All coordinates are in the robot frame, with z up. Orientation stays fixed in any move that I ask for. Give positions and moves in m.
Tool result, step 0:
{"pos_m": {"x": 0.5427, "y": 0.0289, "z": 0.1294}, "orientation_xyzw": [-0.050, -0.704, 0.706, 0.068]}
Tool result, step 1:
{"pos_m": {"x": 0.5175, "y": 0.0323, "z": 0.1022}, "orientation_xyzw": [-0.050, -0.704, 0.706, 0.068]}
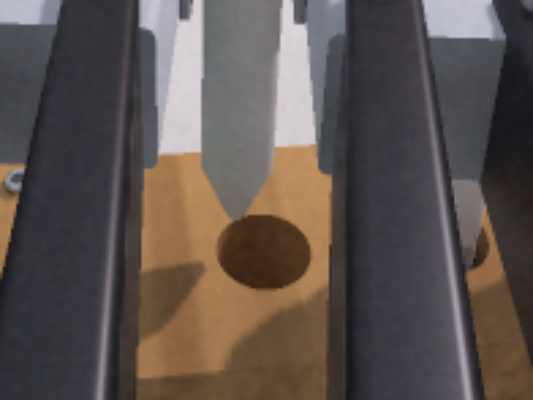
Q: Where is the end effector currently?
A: {"x": 0.5175, "y": 0.0323, "z": 0.1022}

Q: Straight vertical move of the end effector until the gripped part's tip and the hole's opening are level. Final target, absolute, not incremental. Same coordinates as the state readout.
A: {"x": 0.5175, "y": 0.0323, "z": 0.0955}

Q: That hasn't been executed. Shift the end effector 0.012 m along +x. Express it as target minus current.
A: {"x": 0.0120, "y": 0.0000, "z": 0.0000}
